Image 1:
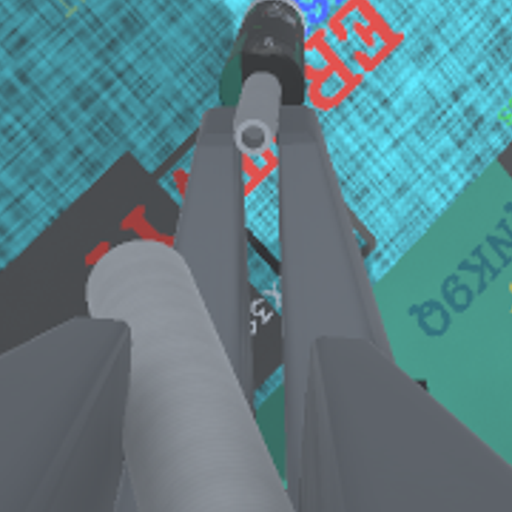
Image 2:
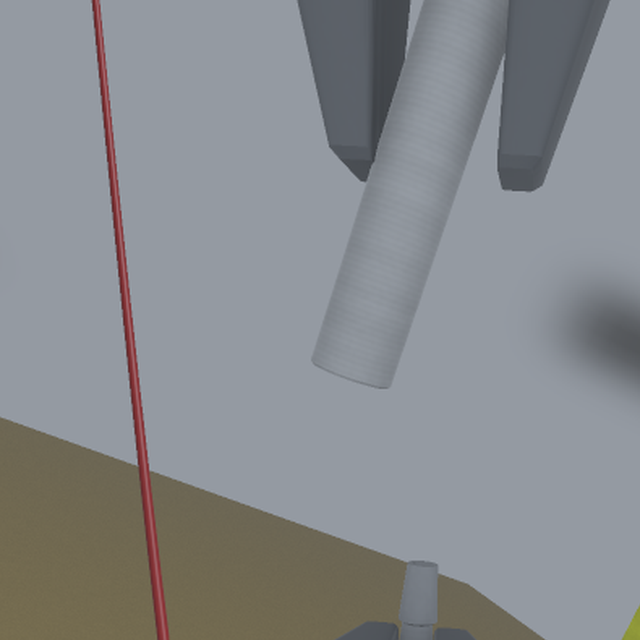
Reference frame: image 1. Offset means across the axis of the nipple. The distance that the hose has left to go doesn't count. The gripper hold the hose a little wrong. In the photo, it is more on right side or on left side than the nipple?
Left side
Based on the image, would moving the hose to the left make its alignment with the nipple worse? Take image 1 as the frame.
Yes
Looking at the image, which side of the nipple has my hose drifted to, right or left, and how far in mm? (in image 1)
Left, 9.2 mm
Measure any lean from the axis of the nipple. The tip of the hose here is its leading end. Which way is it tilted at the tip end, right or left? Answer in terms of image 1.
left
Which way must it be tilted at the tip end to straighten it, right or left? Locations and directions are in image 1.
right
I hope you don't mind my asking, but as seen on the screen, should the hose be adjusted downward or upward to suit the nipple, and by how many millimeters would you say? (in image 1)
Upward, 9.0 mm
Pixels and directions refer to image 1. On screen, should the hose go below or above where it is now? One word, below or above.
above
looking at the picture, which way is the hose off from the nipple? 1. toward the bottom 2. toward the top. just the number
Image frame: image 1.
1
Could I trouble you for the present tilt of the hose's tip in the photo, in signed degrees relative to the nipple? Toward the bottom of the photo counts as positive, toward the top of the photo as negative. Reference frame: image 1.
-7.3°
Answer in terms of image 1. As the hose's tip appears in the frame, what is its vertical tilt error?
Tip tilted up
